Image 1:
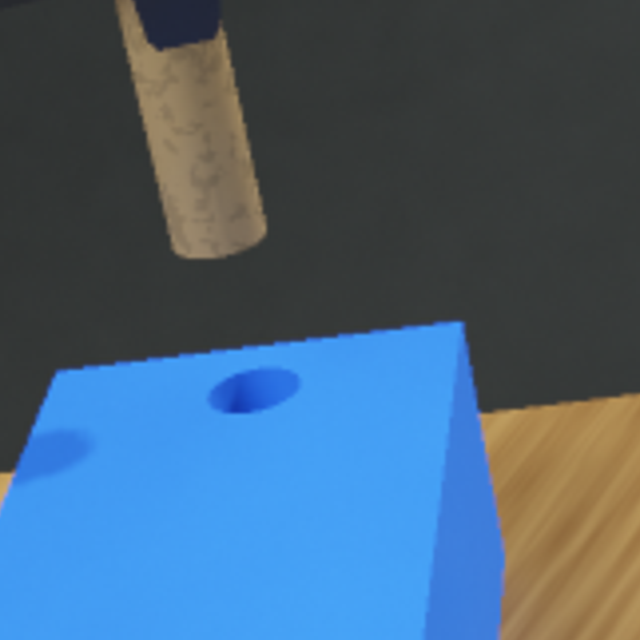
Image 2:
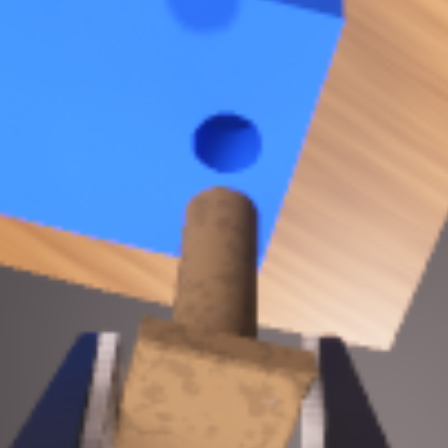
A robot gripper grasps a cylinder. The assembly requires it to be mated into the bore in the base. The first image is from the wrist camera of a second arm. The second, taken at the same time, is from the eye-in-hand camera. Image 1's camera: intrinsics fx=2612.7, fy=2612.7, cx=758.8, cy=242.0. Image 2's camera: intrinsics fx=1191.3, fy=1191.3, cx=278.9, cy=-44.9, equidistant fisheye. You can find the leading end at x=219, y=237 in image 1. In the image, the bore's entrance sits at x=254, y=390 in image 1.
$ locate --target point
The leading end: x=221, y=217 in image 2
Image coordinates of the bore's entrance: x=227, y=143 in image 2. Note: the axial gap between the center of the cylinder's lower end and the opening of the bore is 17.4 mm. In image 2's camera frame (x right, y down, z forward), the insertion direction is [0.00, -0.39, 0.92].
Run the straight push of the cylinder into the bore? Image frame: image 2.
Yes. It's lined up and straight, so guide it straight in.
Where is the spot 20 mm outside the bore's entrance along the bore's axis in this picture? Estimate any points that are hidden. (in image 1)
x=214, y=214
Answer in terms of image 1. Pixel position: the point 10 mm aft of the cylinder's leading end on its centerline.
x=199, y=146
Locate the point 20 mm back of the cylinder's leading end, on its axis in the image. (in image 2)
x=214, y=321
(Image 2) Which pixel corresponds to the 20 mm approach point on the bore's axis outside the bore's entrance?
x=220, y=229
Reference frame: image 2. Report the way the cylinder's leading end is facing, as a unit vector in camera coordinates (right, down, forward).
[0.00, -0.39, 0.92]
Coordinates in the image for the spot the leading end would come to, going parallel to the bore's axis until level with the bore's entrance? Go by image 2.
x=227, y=143
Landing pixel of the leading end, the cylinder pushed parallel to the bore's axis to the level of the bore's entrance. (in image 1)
x=254, y=390
